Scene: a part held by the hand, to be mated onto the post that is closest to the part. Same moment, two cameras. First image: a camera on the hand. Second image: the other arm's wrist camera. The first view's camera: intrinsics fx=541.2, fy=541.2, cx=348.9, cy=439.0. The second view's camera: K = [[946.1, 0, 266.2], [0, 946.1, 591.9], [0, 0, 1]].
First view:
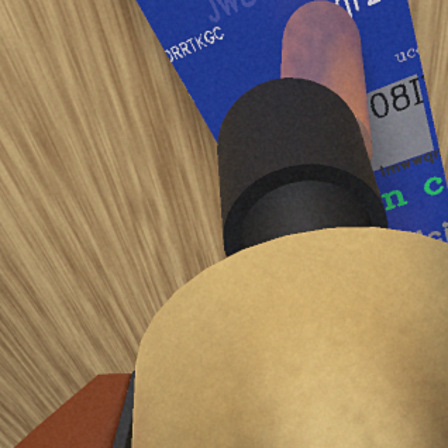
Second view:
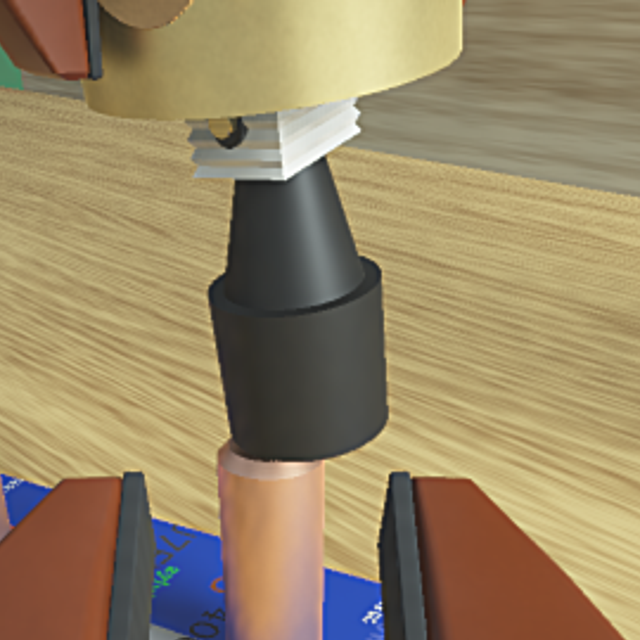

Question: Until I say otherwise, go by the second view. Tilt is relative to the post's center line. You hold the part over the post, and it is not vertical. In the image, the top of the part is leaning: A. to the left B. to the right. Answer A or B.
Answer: A
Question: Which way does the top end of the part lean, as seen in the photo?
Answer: Left
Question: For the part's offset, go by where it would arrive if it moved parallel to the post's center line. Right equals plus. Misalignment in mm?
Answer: 6.0 mm
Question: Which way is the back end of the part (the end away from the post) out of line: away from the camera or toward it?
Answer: Toward it
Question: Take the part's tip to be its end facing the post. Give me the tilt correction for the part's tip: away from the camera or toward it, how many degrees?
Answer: Toward the camera, 4.0°
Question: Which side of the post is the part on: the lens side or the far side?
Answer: the far side
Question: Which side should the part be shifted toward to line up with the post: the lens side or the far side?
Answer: the lens side
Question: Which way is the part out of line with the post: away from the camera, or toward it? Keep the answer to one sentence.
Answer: It is out of line away from the camera.
